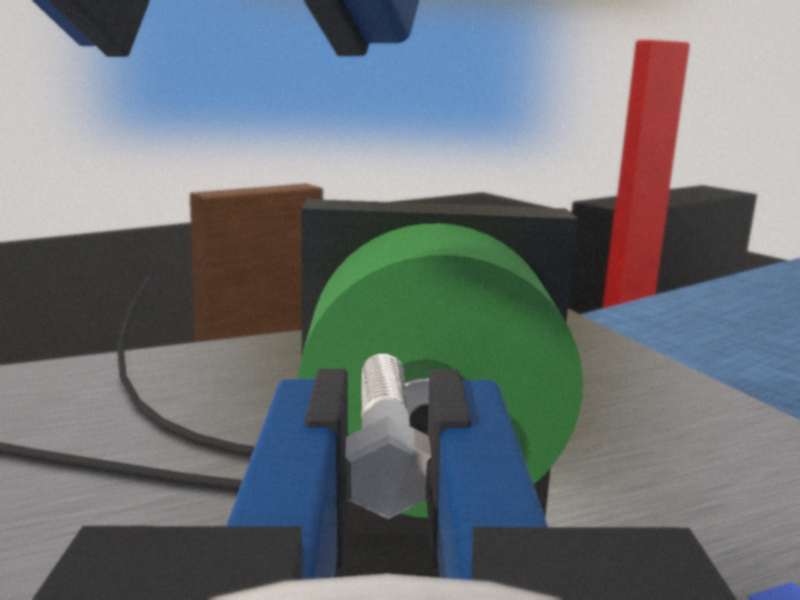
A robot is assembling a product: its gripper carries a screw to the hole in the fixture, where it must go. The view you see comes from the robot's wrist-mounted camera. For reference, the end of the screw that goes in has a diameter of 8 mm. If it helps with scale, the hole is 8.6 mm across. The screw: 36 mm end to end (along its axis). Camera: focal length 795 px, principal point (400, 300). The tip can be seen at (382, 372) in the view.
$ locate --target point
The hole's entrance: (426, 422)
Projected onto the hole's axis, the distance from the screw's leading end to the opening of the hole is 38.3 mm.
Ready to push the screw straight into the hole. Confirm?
Not yet. Swing the screw's back end 4 degrees toward the viewer, pivoting on its tip. Move the screw 8.9 mm to the right and 29.7 mm away from the viewer. Then guide it straight in.
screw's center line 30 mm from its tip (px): (387, 458)
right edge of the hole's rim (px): (444, 421)
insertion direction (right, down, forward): [-0.01, -0.30, 0.95]
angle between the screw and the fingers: 6 degrees
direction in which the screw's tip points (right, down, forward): [-0.04, -0.36, 0.93]
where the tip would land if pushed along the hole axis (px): (384, 308)
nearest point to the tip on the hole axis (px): (435, 508)
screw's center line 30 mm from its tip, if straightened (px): (380, 448)
